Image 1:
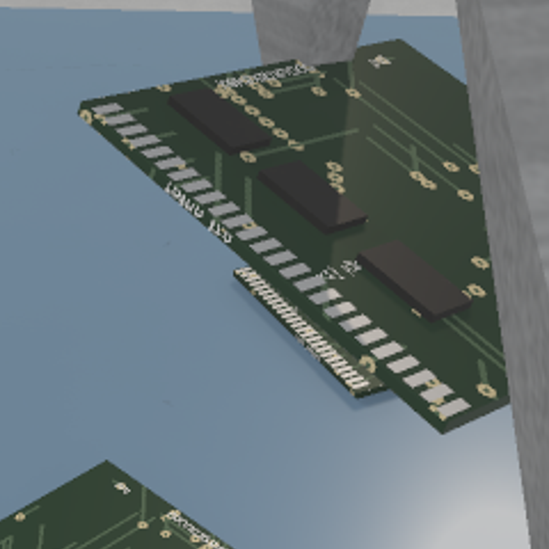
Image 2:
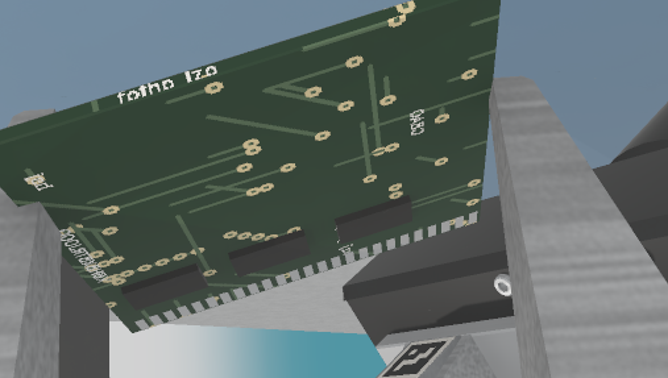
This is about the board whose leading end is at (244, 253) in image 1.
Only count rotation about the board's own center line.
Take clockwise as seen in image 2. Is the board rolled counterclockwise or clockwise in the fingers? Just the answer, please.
Counterclockwise
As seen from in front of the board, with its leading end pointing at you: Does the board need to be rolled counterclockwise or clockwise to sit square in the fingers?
Counterclockwise
